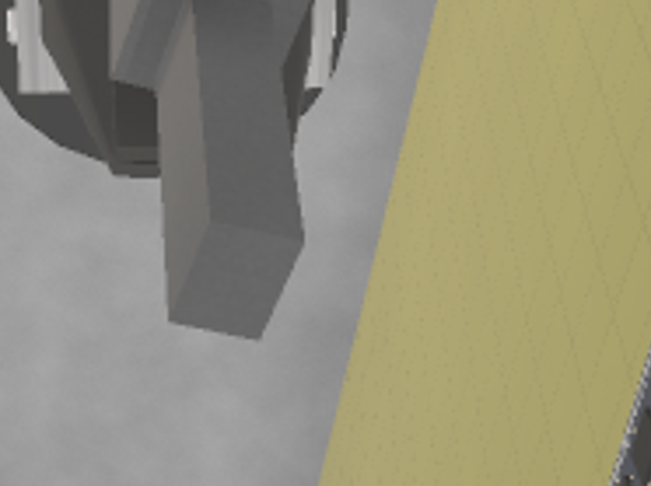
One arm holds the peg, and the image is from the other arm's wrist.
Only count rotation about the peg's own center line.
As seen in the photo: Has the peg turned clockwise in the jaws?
Yes
